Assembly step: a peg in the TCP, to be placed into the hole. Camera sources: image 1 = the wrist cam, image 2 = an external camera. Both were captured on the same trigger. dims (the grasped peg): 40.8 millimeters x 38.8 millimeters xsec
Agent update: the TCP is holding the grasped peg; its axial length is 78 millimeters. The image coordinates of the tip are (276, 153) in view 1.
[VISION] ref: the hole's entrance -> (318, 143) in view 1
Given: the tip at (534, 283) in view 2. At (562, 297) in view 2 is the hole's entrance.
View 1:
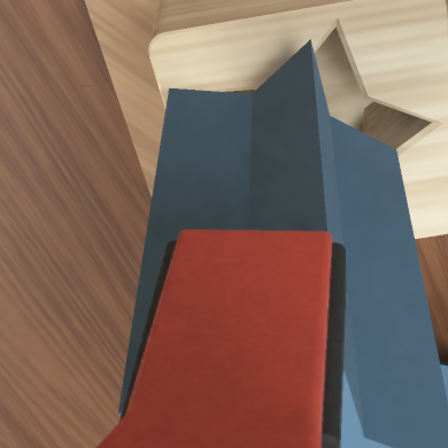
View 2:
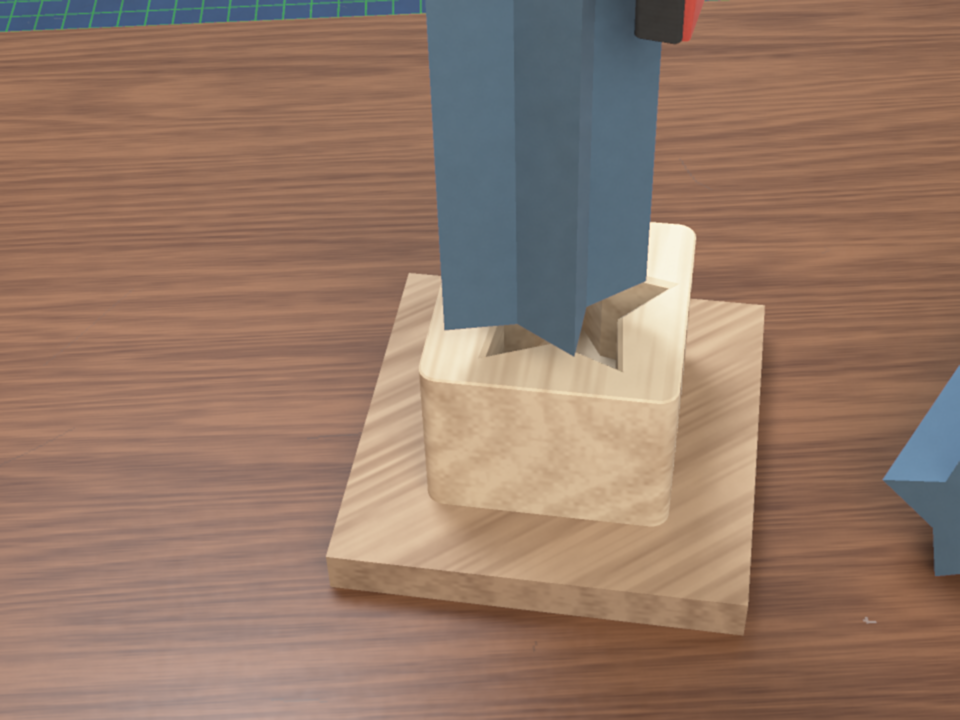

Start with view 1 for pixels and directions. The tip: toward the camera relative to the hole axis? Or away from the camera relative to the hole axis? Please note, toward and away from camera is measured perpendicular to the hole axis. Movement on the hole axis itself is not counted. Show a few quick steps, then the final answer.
View 1: tip at (276, 153), hole at (318, 143)
View 2: tip at (534, 283), hole at (562, 297)
Let g be the gap along the axis, d the offset away from view 1's camera, and s the offset to the right in view 1
s ≈ -7.6 mm
In view 1 it looks 1.1 mm out along the axis: 0.48 g + 0.88 d + 0.04 s = 1.1
In view 2 it looks 2.7 mm out along the axis: 0.74 g - 0.17 d + 0.65 s = 2.7
Solving: g = 9.5 mm, d = -3.6 mm
Final answer: Toward
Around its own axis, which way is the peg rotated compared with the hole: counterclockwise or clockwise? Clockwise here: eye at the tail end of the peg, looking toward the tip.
Clockwise
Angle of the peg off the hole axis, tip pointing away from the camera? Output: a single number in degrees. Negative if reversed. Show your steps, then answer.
If it were straight, the peg would be seen about 29° from end-on
It's seen about 29° from end-on
Its tail end leans 29 - 29 = 0°
Final answer: 0
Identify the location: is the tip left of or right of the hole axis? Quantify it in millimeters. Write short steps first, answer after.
Tip at (276, 153), hole at (318, 143)
Gap along the axis ≈ 9.6 mm
Pushed straight in, it lands at (276, 127)
Its miss has a component of 40.8 px left
Scale that way ≈ 5.36 px/mm
Offset = 40.8 / 5.36 = 7.6 mm
Final answer: 7.6 mm left
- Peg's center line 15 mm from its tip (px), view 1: (277, 198)
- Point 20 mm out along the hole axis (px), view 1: (322, 200)
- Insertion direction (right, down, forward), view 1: [-0.08, -0.70, 0.71]
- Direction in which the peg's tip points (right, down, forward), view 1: [-0.08, -0.70, 0.71]
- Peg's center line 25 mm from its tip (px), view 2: (534, 181)
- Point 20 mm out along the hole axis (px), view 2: (563, 220)
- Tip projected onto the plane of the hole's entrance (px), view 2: (535, 319)
